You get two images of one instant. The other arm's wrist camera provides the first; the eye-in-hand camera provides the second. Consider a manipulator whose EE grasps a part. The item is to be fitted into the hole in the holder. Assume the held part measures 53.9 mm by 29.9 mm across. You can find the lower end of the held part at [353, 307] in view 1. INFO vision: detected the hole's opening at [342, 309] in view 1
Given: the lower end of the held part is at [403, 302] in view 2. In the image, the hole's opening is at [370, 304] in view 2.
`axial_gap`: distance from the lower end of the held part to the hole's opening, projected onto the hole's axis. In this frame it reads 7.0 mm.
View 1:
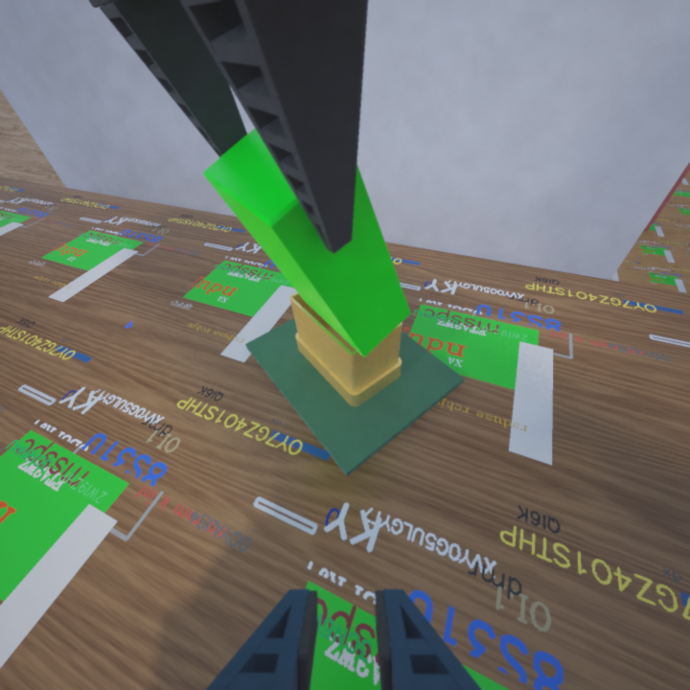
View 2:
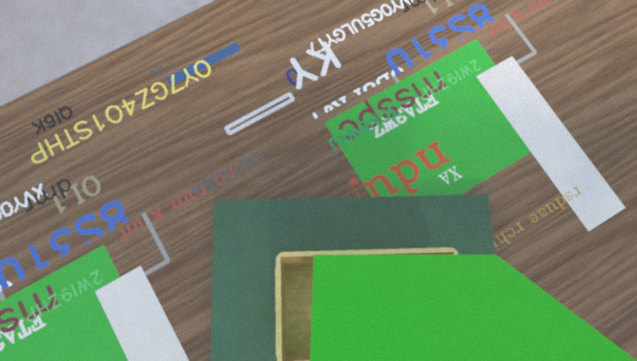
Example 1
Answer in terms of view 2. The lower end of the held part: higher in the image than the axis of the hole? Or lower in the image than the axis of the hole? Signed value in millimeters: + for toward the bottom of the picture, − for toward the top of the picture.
-0.5

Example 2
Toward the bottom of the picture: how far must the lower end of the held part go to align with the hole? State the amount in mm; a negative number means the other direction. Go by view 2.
0.5

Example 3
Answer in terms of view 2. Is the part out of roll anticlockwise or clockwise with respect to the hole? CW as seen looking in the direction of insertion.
clockwise

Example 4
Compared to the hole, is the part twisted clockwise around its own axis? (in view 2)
yes

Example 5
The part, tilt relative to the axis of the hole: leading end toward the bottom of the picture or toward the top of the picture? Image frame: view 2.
up

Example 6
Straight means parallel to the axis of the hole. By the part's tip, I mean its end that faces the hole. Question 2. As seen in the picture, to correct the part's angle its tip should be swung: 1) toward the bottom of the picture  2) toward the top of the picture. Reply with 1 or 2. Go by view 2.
1
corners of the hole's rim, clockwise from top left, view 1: [291, 296], [335, 274], [400, 322], [352, 352]
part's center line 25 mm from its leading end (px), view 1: [334, 276]
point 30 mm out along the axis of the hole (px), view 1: [339, 261]
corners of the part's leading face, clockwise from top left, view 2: [316, 256], [491, 256], [488, 347], [316, 347]
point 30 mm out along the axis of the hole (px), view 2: [383, 300]
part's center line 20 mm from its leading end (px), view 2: [415, 327]
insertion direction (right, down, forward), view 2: [-0.02, 0.26, 0.97]
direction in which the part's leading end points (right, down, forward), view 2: [0.00, -0.11, 0.99]
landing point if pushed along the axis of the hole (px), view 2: [399, 303]
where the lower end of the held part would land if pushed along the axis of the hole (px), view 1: [353, 317]

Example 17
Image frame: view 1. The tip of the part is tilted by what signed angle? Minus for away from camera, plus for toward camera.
-11°

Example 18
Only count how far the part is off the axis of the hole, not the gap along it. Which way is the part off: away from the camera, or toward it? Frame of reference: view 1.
toward

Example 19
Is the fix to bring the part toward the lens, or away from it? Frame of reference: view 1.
Away from the lens, 7.4 mm.

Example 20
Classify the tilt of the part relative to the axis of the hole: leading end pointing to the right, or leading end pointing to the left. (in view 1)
right

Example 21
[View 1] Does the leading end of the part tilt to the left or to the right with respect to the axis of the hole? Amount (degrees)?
18 degrees right
